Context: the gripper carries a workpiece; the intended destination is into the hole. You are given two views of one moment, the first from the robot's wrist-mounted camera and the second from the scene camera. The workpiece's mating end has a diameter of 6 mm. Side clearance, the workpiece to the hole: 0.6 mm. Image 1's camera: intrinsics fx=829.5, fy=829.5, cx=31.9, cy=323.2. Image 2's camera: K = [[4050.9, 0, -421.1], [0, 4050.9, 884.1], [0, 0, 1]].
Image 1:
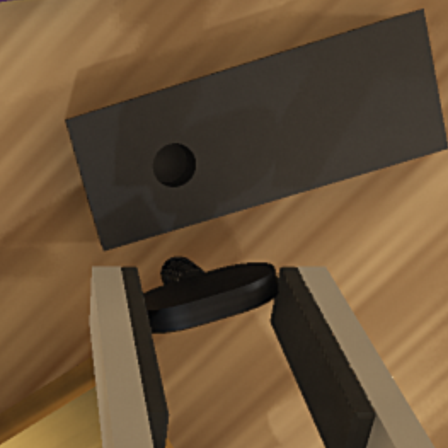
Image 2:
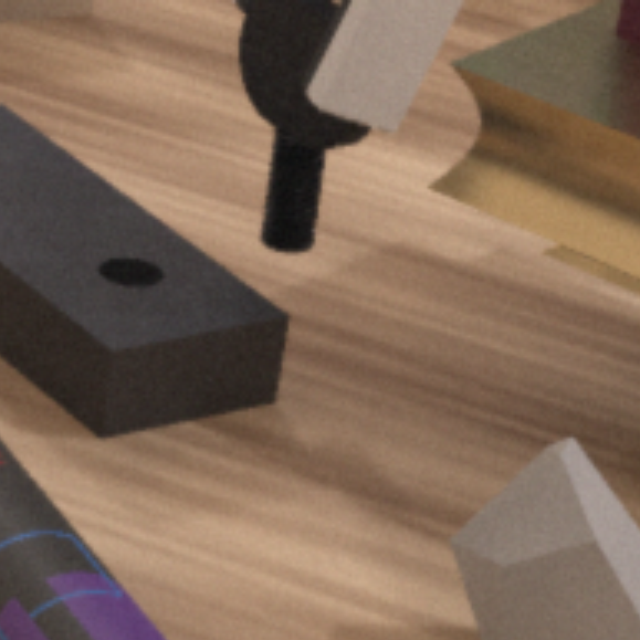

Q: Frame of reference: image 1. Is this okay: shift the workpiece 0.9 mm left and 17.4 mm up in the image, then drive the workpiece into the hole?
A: Yes. It's already straight, so go ahead.
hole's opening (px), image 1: [174, 165]
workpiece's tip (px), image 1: [177, 273]
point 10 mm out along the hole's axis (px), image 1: [184, 169]
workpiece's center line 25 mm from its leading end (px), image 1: [212, 304]
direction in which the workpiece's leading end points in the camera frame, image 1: [-0.02, -0.23, 0.97]
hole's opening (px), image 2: [131, 272]
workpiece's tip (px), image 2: [286, 243]
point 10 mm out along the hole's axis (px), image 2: [143, 186]
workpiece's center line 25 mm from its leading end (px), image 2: [316, 22]
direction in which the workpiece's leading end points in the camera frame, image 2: [-0.03, 0.84, 0.54]
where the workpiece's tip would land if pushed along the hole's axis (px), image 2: [283, 263]
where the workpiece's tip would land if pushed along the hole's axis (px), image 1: [175, 270]

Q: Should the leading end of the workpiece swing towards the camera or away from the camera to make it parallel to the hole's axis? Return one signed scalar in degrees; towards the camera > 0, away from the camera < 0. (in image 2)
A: -1

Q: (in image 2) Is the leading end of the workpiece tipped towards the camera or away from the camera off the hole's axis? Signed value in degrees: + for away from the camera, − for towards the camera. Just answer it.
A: -1
